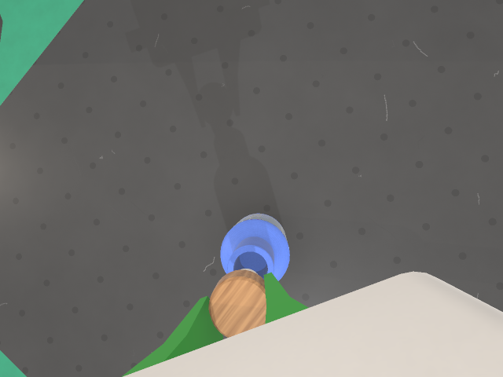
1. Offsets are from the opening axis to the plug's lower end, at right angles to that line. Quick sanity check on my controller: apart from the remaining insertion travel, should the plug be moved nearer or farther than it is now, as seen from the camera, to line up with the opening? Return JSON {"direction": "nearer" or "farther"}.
{"direction": "nearer"}
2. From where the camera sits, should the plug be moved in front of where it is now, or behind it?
in front
